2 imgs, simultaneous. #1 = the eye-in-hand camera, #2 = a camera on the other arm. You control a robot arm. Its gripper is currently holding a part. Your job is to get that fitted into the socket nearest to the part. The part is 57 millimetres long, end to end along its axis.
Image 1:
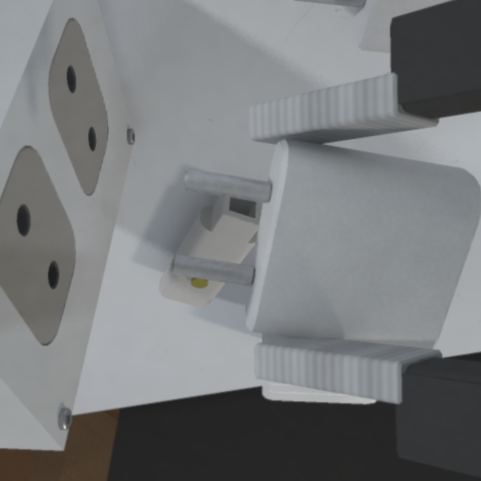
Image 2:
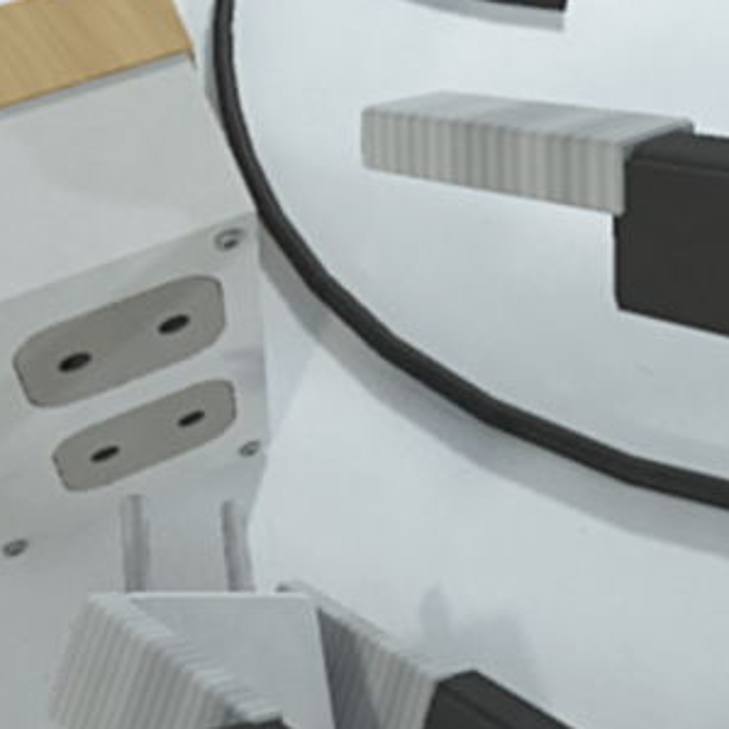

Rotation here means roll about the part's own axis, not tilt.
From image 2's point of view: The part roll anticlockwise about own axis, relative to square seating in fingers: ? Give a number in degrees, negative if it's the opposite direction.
+22

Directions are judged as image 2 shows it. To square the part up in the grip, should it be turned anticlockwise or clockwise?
clockwise

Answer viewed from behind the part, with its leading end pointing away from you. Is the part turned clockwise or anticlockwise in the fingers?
anticlockwise

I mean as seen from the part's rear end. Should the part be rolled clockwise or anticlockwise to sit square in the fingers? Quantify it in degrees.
22° clockwise
